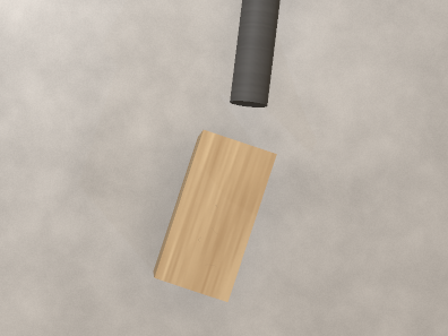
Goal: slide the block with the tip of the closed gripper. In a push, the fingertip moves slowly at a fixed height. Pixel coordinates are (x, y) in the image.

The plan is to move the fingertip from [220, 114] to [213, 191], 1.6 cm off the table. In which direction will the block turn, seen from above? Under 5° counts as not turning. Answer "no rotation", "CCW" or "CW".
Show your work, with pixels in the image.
In the image, it goes mostly down.
The center of mass is at [212, 215].
The push's line passes through the center of mass.
Pushing down, through the center of mass, slides it with almost no turn.
Answer: no rotation
